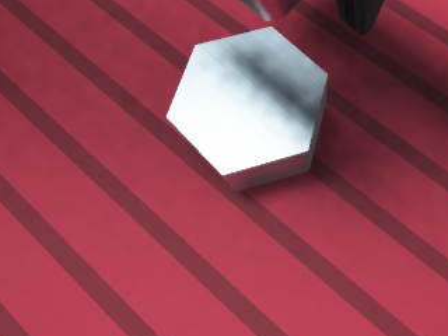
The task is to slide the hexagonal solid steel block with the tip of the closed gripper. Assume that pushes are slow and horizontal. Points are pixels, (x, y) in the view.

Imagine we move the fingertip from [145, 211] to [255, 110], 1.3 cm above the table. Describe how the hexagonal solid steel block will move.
It slides along with almost no turn.
